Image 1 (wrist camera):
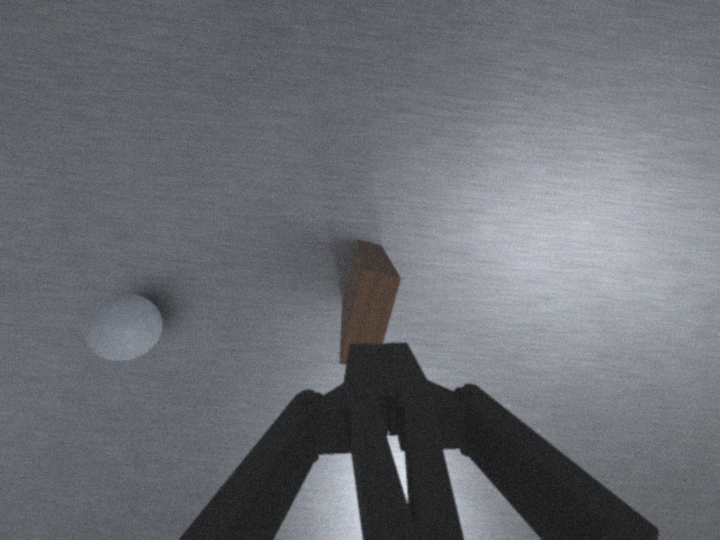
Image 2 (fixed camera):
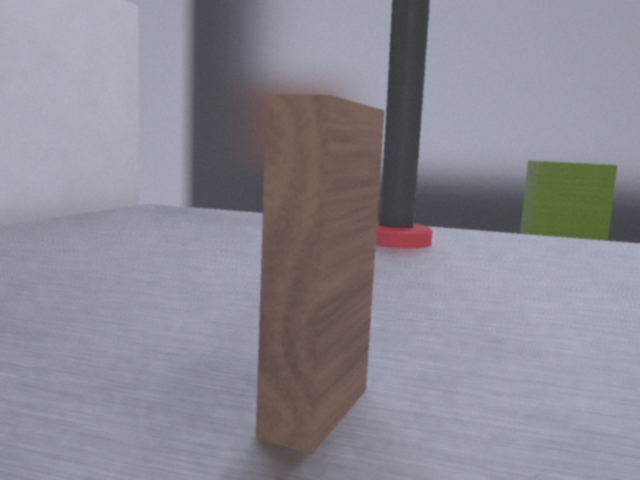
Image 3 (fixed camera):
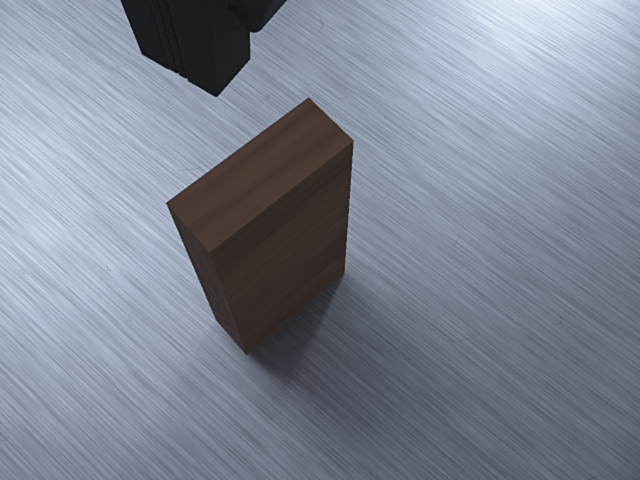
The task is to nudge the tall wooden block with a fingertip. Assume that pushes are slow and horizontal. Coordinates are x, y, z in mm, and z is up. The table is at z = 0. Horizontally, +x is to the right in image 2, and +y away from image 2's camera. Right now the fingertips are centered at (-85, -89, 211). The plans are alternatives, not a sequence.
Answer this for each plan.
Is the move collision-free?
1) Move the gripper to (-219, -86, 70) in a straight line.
Yes
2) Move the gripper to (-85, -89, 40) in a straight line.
No
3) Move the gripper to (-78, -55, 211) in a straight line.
Yes
